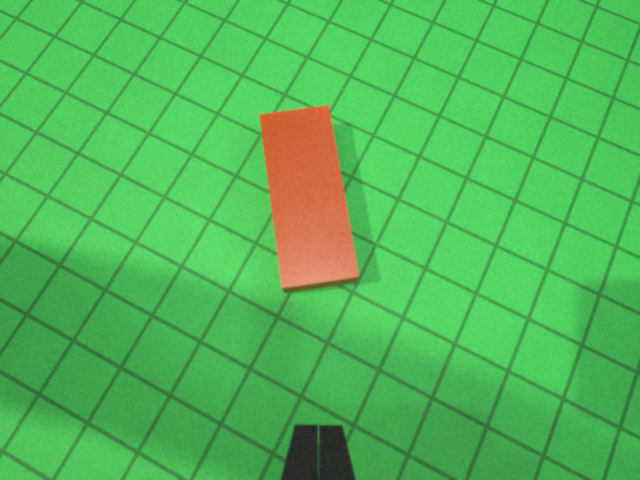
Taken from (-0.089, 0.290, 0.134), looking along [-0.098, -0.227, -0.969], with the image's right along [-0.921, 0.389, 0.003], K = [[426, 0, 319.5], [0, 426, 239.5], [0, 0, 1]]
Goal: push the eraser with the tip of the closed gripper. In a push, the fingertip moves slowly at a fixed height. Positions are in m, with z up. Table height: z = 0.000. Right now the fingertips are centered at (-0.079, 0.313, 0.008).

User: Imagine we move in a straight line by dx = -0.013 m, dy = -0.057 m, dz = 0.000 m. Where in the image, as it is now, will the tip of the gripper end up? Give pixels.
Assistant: (284, 238)

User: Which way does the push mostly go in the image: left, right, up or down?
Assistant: up

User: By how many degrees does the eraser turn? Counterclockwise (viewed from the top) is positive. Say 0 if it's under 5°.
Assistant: -12
